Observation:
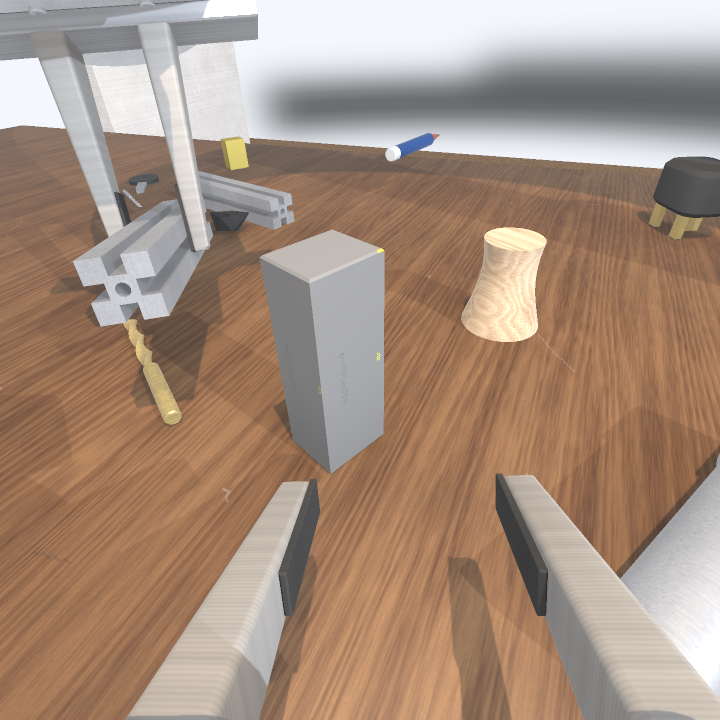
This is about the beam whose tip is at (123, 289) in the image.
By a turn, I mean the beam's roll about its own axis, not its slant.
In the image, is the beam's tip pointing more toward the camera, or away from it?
Toward
